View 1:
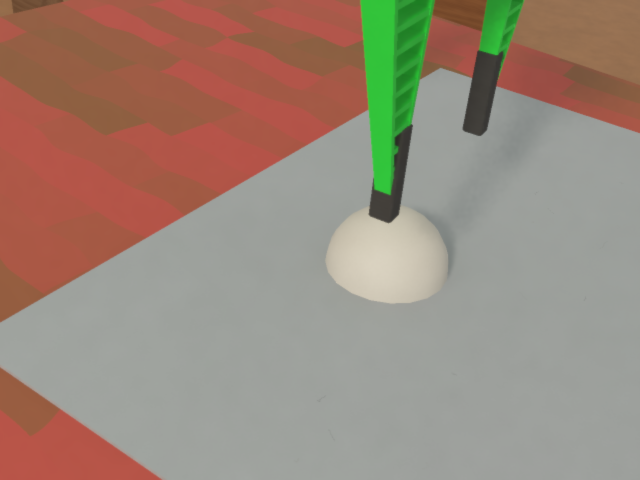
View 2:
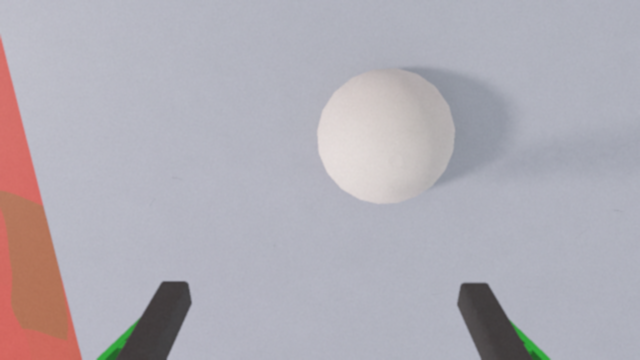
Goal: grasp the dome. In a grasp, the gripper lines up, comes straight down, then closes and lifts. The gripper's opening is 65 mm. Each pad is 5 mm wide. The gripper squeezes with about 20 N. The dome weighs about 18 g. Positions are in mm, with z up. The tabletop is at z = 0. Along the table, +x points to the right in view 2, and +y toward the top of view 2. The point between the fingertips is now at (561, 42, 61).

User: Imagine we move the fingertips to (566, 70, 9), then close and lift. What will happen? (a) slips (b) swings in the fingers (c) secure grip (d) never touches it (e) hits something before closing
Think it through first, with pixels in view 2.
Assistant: Open fingertips: (242, 123) and (434, 123)
Their height above the table: 9 mm
Way in: a finger hits the dome at (442, 140).
Answer: e

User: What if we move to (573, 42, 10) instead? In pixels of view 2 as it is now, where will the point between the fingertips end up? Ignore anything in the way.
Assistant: (357, 198)

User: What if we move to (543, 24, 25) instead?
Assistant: (270, 265)

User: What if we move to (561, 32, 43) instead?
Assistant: (323, 279)

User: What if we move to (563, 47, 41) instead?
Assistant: (331, 232)

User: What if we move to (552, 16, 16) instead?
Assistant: (301, 266)

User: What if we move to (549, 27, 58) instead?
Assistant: (276, 330)

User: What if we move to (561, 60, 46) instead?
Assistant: (324, 197)
